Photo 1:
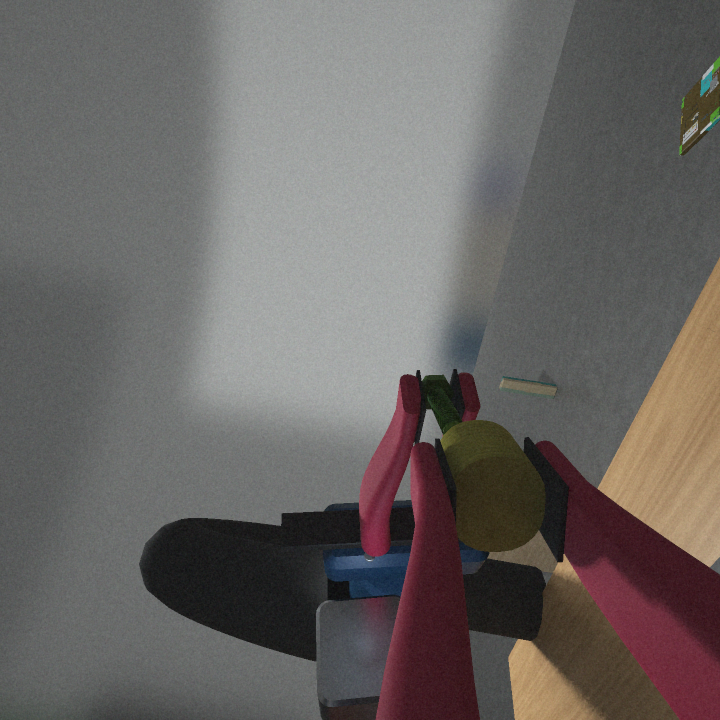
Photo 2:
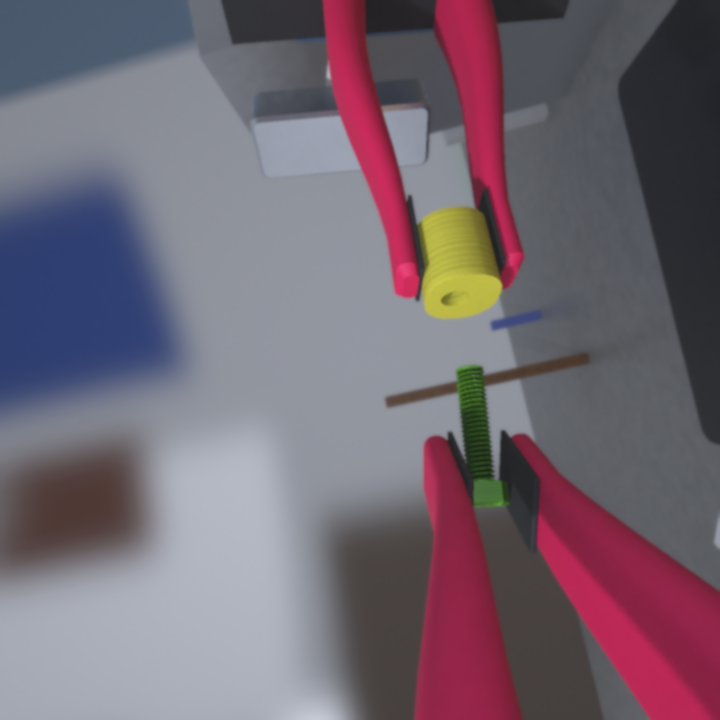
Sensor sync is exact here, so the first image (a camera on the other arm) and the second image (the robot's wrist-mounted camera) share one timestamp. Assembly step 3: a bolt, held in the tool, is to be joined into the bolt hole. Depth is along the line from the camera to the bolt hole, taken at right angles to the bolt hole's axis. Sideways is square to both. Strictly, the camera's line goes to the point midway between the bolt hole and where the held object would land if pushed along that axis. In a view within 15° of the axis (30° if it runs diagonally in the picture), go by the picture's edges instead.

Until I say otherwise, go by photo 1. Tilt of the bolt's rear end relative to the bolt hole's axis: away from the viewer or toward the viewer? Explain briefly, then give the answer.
Tip at (454, 432)
20 mm back along its center line: (438, 399)
If it were straight, that would be at (443, 406)
The difference has a component of 8.4 px toward the viewer
At about 3.33 px/mm, that's 8.4 / 3.33 = 2.5 mm
Its rear end leans asin(2.5 / 20) = 7° that way, so its tip points away from the viewer
So: toward
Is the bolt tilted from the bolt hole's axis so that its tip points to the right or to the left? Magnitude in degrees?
1° right
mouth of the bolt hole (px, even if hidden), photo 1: (467, 462)
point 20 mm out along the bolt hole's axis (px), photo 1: (453, 427)
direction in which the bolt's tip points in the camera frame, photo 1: [0.06, 0.32, -0.94]
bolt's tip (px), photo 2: (469, 369)
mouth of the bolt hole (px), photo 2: (455, 298)
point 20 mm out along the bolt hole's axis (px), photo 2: (471, 380)
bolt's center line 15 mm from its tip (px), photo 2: (476, 440)
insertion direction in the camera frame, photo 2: [-0.10, -0.90, 0.42]
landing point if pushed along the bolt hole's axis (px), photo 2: (455, 298)
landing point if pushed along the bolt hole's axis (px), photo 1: (467, 462)
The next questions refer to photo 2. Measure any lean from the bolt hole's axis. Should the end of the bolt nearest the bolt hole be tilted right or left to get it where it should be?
left
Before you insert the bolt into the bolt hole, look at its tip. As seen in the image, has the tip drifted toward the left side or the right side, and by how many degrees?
The right side, 5 degrees
